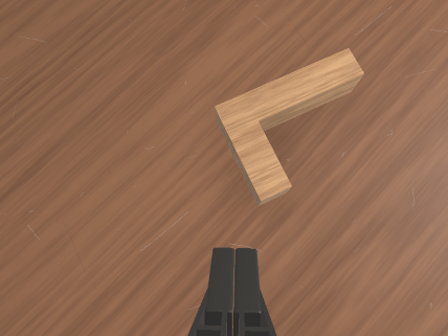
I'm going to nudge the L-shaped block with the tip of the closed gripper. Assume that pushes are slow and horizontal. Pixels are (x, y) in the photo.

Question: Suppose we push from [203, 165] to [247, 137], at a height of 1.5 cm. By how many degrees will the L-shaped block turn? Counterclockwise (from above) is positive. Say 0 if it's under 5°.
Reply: 0
